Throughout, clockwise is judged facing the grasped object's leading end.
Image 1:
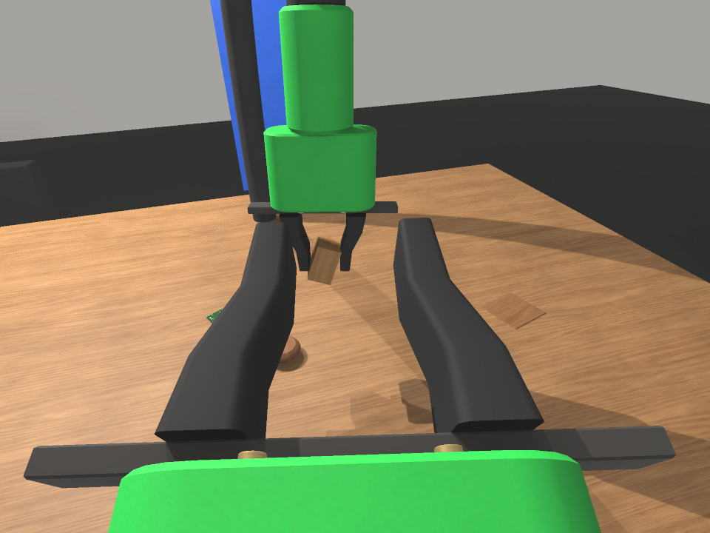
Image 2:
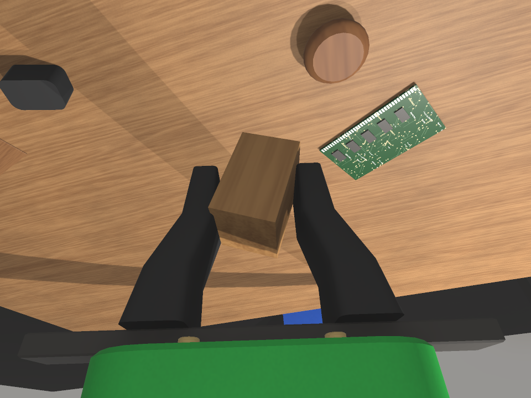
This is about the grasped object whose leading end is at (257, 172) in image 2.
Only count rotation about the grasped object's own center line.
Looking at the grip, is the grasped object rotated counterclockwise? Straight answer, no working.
No
